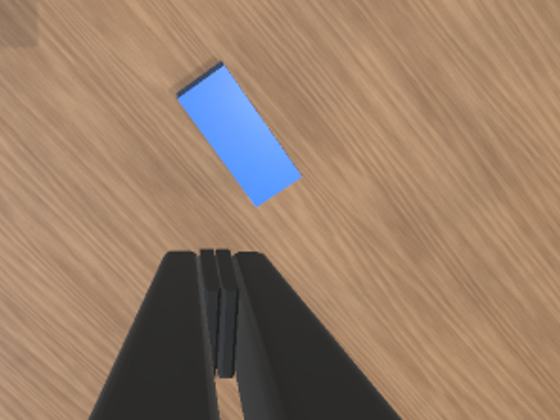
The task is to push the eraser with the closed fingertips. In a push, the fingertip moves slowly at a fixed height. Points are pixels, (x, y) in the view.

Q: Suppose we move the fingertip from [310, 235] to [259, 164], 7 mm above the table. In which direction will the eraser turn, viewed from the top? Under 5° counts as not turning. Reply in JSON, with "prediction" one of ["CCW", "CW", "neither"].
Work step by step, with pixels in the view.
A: In the view, it goes mostly up.
The center of mass is at [239, 134].
The push's line passes through the center of mass.
Pushing up, through the center of mass, slides it with almost no turn.
Answer: {"prediction": "neither"}
